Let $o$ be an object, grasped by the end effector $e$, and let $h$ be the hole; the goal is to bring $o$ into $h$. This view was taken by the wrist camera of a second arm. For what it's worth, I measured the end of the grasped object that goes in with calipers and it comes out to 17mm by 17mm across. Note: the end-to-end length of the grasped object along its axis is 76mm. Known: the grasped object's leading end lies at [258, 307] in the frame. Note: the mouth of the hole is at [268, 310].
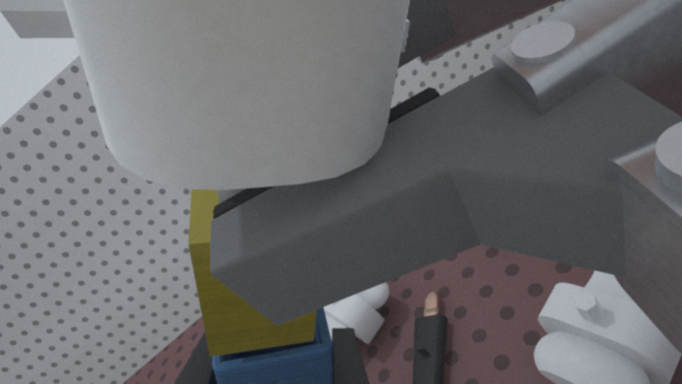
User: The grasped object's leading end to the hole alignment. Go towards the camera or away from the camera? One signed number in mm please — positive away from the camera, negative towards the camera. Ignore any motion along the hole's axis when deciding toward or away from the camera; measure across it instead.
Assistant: 2.1
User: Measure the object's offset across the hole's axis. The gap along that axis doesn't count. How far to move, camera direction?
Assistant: 2.1 mm away from the camera.
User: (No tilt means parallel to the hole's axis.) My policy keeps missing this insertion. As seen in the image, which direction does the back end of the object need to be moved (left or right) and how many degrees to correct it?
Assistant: Left, 4 degrees
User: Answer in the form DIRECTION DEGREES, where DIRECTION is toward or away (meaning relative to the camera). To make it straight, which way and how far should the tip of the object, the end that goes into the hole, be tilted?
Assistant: toward 5
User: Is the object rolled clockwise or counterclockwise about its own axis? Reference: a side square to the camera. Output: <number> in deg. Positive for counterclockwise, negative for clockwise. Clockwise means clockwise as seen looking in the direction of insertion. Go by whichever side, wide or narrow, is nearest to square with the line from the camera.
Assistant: 2
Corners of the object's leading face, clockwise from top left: [212, 277], [296, 267], [310, 341], [213, 356]
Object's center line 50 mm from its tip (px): [244, 33]
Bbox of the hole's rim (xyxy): [222, 270, 322, 360]
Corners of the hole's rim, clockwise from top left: [222, 283], [306, 270], [322, 341], [222, 360]
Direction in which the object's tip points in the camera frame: [-0.07, 0.78, 0.62]
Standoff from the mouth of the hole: 3.9 mm
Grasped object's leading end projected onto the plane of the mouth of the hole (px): [261, 321]
